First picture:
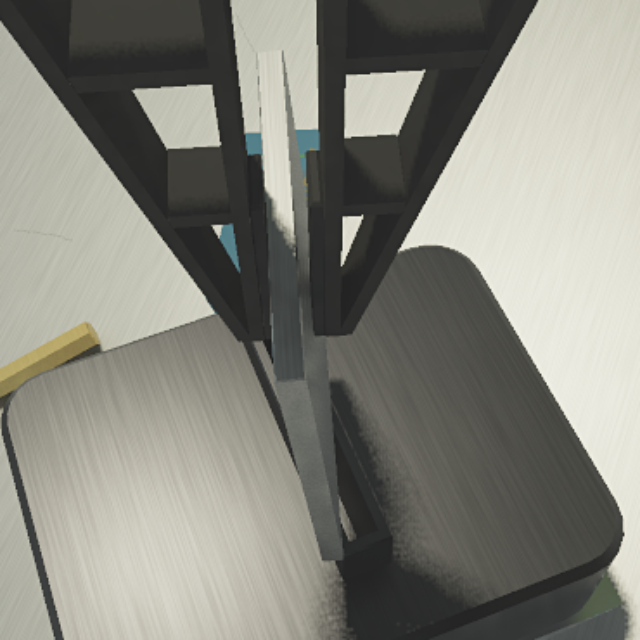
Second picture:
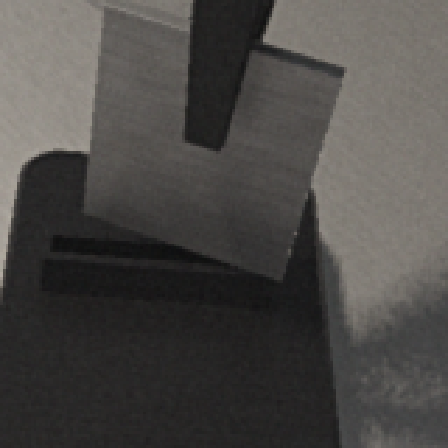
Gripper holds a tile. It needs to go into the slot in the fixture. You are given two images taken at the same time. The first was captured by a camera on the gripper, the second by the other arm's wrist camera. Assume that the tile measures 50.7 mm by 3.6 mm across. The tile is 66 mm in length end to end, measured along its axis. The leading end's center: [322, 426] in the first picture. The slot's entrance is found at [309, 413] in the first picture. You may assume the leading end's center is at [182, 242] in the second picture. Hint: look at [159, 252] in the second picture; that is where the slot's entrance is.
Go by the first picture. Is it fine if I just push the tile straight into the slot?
Not yet. Swing the tile's rear end 3.3° to the right and 2.6° away from the viewer, pivoting on its leading end. Turn it 17.6° anticlockwise, as seen from its rear end. Move the tile 2.2 mm to the left and 4.9 mm away from the viewer. Then guide it straight in.
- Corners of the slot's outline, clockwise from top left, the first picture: [249, 311], [275, 302], [378, 530], [349, 541]
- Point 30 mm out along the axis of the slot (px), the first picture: [302, 323]
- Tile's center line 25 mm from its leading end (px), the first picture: [309, 359]
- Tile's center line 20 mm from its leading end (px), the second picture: [193, 186]
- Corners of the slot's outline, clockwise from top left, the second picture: [52, 235], [266, 252], [267, 269], [50, 251]
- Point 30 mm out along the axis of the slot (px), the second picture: [171, 161]
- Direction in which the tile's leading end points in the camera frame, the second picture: [-0.09, 0.67, 0.73]
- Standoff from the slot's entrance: 3.6 mm
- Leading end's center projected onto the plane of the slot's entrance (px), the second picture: [181, 252]
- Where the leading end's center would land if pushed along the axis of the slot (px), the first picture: [323, 435]
